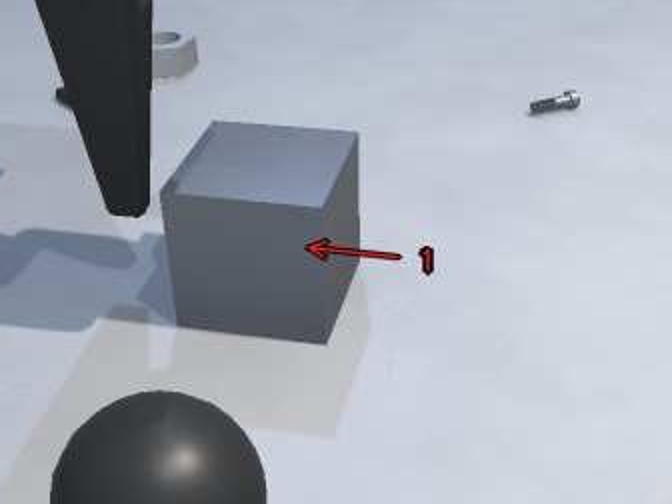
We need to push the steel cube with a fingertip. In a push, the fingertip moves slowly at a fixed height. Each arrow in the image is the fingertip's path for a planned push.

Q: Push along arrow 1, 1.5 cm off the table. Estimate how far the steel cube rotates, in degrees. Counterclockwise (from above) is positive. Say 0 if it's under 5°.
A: 8
